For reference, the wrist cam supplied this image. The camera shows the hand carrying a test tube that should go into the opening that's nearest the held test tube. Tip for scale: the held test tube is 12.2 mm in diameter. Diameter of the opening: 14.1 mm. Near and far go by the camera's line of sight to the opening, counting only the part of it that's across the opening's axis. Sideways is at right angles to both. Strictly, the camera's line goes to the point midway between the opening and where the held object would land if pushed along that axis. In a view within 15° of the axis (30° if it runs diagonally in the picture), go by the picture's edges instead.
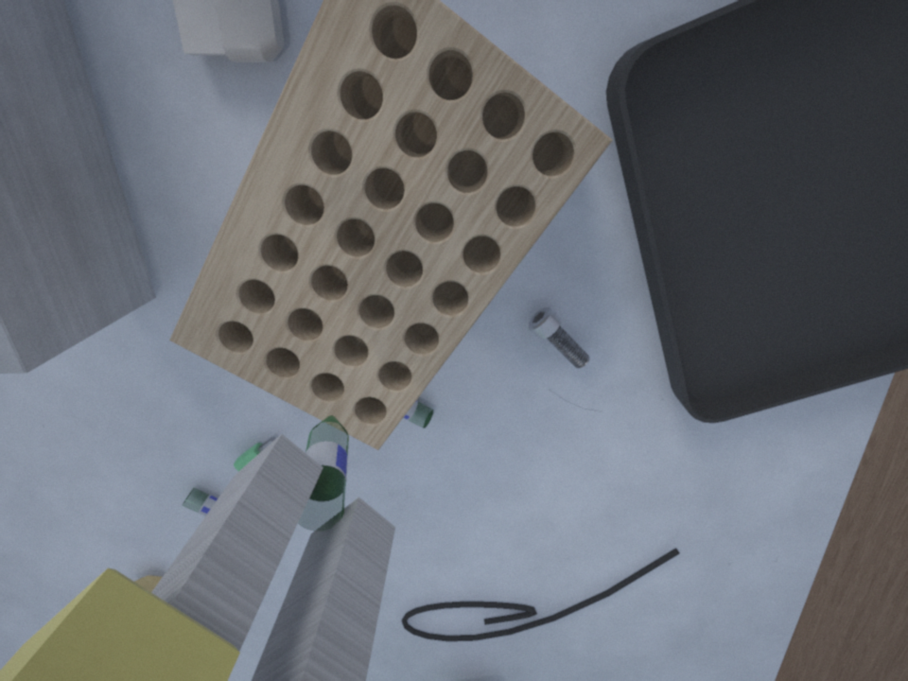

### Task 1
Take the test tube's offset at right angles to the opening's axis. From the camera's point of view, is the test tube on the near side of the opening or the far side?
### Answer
The far side.
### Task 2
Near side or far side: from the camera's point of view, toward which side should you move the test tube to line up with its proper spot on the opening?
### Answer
Near side
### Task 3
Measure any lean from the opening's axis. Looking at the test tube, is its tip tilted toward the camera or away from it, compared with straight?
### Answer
away
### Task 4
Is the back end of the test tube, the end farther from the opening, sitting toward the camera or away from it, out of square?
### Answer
Toward the camera
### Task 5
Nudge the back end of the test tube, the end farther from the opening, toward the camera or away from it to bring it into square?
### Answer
Away from it
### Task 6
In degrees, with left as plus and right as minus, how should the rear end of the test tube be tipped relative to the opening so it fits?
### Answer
+8°
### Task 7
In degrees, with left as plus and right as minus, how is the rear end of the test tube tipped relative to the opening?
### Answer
-8°
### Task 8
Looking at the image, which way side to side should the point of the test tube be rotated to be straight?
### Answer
Right
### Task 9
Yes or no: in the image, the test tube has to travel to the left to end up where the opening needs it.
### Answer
Yes
